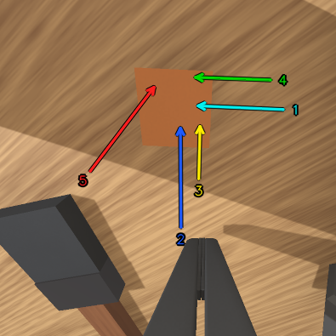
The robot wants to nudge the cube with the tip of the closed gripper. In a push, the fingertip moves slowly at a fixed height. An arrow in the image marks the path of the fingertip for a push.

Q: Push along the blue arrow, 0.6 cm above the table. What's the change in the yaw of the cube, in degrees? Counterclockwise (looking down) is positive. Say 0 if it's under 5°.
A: 0
